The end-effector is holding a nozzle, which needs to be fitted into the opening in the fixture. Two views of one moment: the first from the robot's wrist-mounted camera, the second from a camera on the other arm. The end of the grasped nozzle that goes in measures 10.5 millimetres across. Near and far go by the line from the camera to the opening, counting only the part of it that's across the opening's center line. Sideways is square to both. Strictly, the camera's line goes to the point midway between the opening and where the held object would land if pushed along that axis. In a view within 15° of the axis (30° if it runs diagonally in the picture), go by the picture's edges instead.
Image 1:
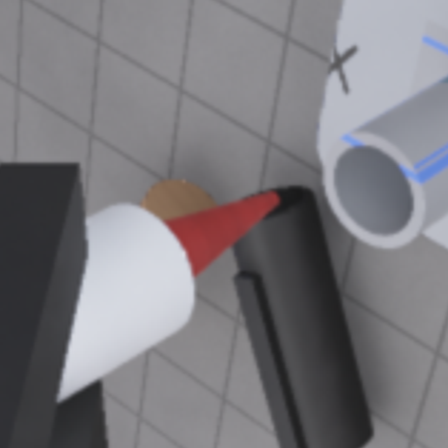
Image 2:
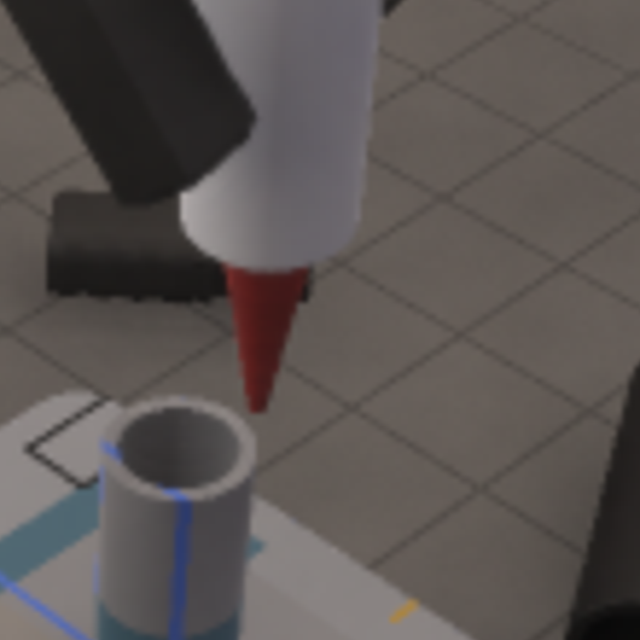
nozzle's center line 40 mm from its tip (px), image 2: (277, 103)
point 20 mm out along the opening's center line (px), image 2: (187, 309)
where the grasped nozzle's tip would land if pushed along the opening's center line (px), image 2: (250, 480)
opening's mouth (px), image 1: (372, 190)
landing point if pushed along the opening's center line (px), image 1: (319, 170)
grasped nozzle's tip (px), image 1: (272, 198)
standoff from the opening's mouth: 10.8 mm

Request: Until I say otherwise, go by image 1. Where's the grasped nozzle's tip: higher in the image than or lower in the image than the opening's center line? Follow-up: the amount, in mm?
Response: higher, 6.6 mm

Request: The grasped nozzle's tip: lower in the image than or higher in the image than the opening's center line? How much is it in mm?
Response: higher, 6.6 mm
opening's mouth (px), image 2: (178, 447)

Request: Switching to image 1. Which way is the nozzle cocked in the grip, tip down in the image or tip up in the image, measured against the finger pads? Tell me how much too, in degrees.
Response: down, 3°
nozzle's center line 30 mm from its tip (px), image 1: (122, 280)
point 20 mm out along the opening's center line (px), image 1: (285, 246)
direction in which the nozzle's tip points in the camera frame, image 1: [0.61, -0.36, 0.70]
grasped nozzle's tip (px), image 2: (257, 407)

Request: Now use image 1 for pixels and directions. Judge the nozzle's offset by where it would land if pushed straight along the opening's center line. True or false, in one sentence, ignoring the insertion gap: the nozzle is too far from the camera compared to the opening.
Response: True, it is too far from the camera.

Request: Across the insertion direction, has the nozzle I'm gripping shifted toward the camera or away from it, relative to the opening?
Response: It has shifted away from the camera.

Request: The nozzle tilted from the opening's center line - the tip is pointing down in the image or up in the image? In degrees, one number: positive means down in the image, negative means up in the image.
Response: 2

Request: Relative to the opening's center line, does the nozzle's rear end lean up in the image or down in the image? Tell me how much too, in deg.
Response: up, 2°

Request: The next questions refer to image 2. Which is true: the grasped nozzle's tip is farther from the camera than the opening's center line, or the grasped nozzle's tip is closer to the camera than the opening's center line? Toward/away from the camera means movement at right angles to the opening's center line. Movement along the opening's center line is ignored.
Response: closer

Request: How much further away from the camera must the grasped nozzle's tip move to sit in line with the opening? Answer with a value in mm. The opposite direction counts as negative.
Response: 4.9
